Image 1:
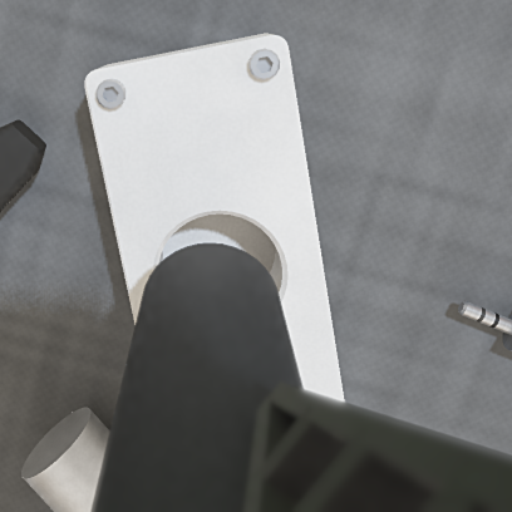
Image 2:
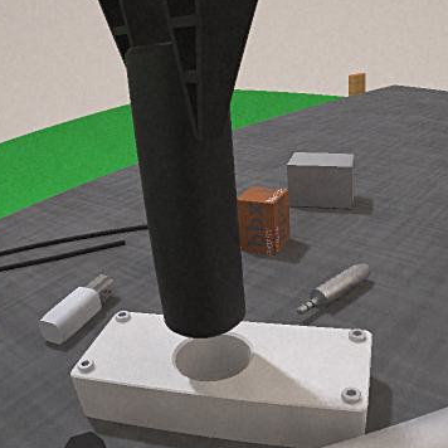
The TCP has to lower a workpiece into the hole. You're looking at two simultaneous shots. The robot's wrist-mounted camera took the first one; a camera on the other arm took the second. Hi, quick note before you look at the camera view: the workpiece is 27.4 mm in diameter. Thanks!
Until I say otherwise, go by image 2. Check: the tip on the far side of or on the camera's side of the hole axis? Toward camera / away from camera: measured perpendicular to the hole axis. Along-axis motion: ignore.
Camera's side

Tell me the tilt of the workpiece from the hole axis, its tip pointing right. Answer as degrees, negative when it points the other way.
0
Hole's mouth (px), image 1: (219, 275)
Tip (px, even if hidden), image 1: (210, 306)
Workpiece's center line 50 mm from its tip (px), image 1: (211, 450)
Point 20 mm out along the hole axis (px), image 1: (221, 310)
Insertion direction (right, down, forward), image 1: [0.09, -0.21, 0.97]
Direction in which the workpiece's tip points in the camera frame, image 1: [0.09, -0.21, 0.97]
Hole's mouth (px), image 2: (212, 354)
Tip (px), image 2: (205, 317)
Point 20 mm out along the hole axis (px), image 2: (206, 306)
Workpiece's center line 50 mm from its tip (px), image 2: (187, 172)
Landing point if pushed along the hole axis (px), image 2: (211, 358)
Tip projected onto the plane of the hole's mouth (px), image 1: (210, 276)

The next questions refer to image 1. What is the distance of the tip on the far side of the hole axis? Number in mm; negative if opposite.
0.3
